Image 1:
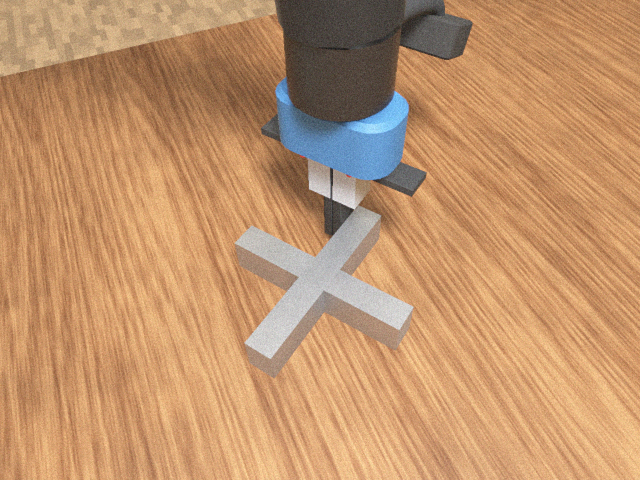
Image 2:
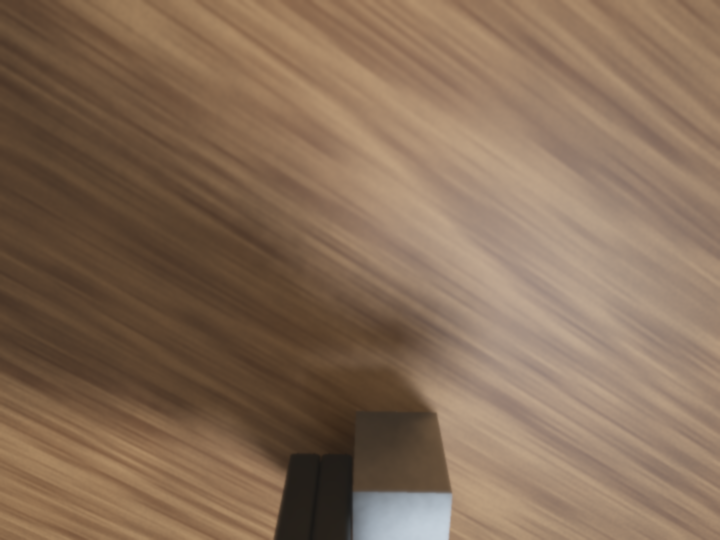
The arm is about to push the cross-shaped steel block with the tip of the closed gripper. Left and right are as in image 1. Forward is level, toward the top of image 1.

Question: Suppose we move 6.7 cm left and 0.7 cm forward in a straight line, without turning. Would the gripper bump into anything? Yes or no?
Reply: No
